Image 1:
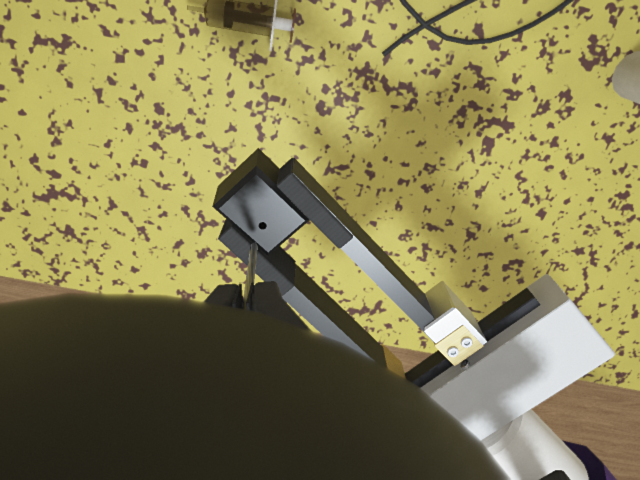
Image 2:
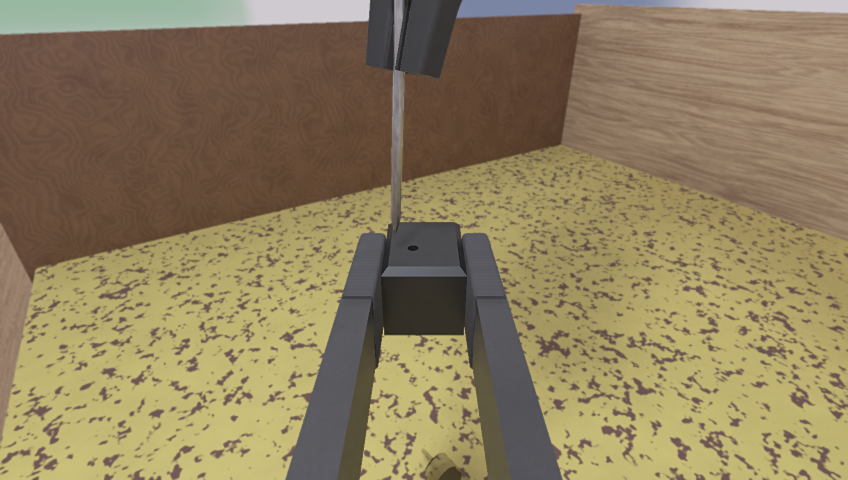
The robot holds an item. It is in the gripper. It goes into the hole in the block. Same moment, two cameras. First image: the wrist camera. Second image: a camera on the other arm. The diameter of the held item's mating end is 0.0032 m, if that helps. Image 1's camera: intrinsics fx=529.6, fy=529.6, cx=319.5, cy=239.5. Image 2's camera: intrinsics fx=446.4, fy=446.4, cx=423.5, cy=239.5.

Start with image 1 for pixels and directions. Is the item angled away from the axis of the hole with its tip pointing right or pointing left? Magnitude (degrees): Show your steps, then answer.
Tip at [254, 242]
30 mm back along its center line: [250, 274]
If it were straight, that would be at [251, 279]
The difference has a component of 1.0 px left
At about 2.7 px/mm, that's 1.0 / 2.7 = 0.4 mm
Its rear end leans asin(0.4 / 30) = 1° that way, so its tip points right
Answer: Right, 1°
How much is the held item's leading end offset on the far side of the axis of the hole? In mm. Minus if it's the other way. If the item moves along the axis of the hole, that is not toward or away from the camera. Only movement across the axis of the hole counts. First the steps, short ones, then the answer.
Image 1: tip at [254, 242], hole at [262, 225]
Image 2: tip at [395, 233], hole at [413, 248]
Let g be the gap along the axis, d the offset away from image 1's camera, and s the offset to the right in image 1
s ≈ -2.9 mm
In image 1 it looks 7.2 mm out along the axis: 0.44 g + 0.9 d + 0.01 s = 7.2
In image 2 it looks 4.9 mm out along the axis: 0.85 g - 0.33 d - 0.4 s = 4.9
Solving: g = 6.3 mm, d = 4.9 mm
Answer: 4.9
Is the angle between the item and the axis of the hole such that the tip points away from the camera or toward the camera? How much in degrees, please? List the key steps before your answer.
If it were straight, the item would be seen about 28° from end-on
It's seen about 24° from end-on
Its rear end leans 28 - 24 = 4° toward the camera, so its tip points away from the camera
Answer: Away, 4°
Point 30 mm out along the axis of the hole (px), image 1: [260, 260]
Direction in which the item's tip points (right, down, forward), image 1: [-0.07, -0.39, 0.92]
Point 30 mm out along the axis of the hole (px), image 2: [411, 161]
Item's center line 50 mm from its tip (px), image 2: [399, 67]
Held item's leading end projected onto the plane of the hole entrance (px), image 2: [395, 249]
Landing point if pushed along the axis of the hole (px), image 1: [255, 235]
